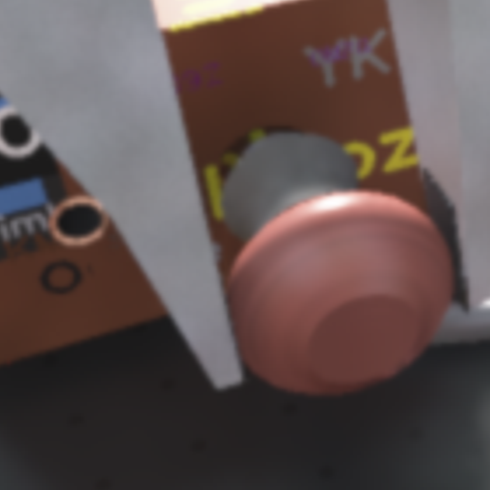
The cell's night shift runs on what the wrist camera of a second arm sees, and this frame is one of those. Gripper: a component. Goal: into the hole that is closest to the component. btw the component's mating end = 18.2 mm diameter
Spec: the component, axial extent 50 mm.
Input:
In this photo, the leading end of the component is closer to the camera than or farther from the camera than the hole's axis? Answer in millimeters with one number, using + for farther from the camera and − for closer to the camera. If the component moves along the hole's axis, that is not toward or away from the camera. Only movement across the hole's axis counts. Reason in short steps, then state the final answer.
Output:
Tip at (279, 170), hole at (268, 169)
Gap along the axis ≈ 11.2 mm
Pushed straight in, it lands at (264, 137)
Its miss has a component of 30.4 px closer to the camera
Scale that way ≈ 4.01 px/mm
Offset = 30.4 / 4.01 = 7.6 mm
Answer: -7.6
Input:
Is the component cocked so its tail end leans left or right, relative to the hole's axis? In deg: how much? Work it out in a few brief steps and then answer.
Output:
Tip at (279, 170)
50 mm back along its center line: (363, 338)
If it were straight, that would be at (363, 338)
The difference has a component of 0.0 px left
At about 6.05 px/mm, that's 0.0 / 6.05 = 0.0 mm
Its tail end leans asin(0.0 / 50) = 0° that way
Answer: 0°
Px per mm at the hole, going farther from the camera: 3.9
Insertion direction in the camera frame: [-0.43, -0.60, 0.68]
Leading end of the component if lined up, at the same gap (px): (284, 201)
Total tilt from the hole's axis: 0°
